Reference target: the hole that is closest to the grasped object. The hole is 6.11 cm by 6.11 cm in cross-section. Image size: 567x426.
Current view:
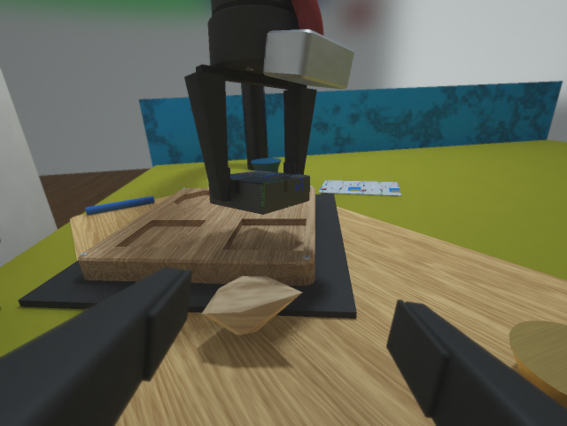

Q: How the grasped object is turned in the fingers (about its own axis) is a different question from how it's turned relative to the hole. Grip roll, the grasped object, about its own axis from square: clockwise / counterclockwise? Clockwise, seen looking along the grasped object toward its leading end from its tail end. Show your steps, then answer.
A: Across its leading end, its midline runs from [237, 198] to [287, 207]
Square in the fingers, that would run from [242, 197] to [282, 208]
So it's rolled about 12° counterclockwise
Final answer: counterclockwise

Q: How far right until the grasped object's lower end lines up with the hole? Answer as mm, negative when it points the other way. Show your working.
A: Leading end at [260, 202], hole at [268, 232]
Gap along the axis ≈ 28.1 mm
Pushed straight in, it lands at [263, 234]
Its miss has a component of 5.5 px left
Scale that way ≈ 1.21 px/mm
Offset = 5.5 / 1.21 = 4.5 mm
Final answer: 4.5

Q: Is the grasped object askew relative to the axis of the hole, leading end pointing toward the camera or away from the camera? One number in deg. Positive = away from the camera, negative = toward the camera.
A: -6

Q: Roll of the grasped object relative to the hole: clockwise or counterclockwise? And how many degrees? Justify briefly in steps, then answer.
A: Across its leading end, its midline runs from [237, 198] to [287, 207]
Matched to the hole, that would run from [227, 201] to [294, 203]
So it's rolled about 32° clockwise
Final answer: clockwise, 32°

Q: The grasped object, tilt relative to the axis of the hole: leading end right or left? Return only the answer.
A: left

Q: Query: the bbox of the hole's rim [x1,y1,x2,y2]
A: [222, 218, 306, 250]

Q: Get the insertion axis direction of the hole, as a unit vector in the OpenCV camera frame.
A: [0.04, 0.93, 0.35]

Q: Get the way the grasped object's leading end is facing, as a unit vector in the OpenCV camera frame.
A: [0.00, 0.97, 0.25]

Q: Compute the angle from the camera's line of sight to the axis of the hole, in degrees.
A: 65°

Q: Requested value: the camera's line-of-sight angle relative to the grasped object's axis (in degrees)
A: 78°

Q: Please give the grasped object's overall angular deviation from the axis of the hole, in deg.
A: 7°
